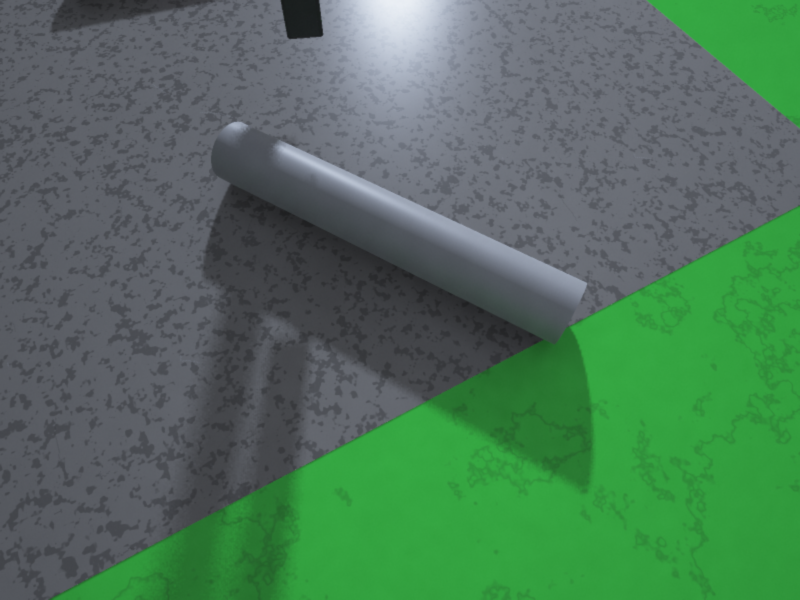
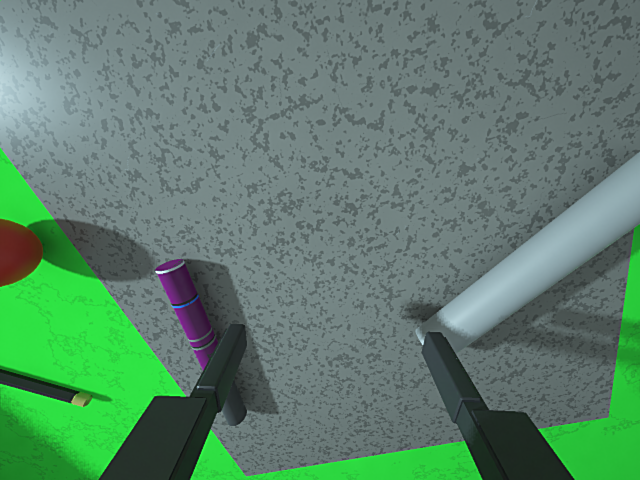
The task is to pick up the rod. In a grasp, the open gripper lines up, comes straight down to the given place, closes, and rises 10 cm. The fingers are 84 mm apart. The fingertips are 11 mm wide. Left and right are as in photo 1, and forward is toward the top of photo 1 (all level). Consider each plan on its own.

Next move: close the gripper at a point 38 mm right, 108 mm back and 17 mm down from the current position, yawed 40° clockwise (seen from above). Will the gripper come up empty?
Yes.

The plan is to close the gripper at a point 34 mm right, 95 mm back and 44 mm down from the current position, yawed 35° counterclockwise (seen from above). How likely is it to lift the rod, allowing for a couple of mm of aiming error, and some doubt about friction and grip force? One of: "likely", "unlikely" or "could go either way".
unlikely

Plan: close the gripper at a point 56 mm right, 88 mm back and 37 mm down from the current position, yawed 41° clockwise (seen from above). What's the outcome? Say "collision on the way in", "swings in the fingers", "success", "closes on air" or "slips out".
success
